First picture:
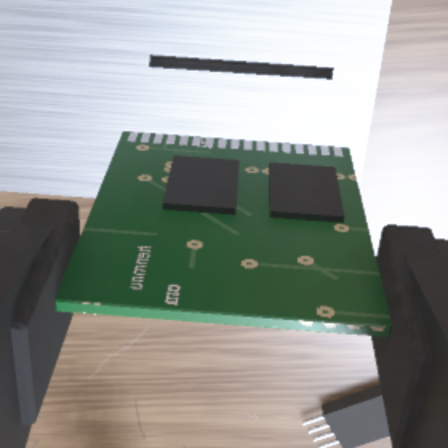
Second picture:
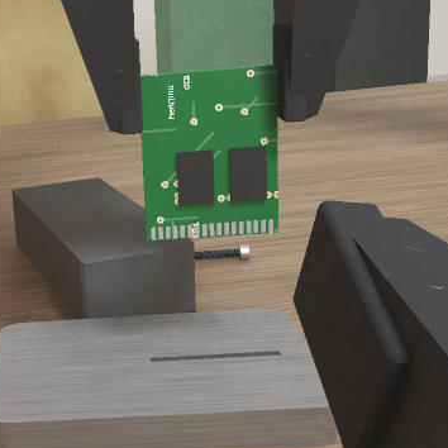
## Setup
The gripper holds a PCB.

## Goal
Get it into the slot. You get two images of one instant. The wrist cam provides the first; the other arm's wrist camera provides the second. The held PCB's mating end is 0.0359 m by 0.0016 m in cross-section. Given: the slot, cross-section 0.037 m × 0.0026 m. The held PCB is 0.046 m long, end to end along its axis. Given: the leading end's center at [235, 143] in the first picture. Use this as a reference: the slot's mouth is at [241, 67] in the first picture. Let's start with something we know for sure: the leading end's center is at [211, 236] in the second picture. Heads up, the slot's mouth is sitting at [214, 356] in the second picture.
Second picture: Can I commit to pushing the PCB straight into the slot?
Yes. It's lined up and straight, so push it straight in.
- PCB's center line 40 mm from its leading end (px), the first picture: [224, 286]
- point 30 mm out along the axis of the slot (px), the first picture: [236, 125]
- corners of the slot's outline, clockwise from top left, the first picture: [149, 54], [334, 67], [332, 80], [149, 67]
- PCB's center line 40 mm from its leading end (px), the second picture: [207, 92]
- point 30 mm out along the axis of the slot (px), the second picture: [212, 258]
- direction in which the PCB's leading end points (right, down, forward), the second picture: [0.09, 0.96, 0.27]
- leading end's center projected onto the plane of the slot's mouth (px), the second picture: [215, 356]
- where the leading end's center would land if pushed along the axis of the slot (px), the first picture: [240, 68]
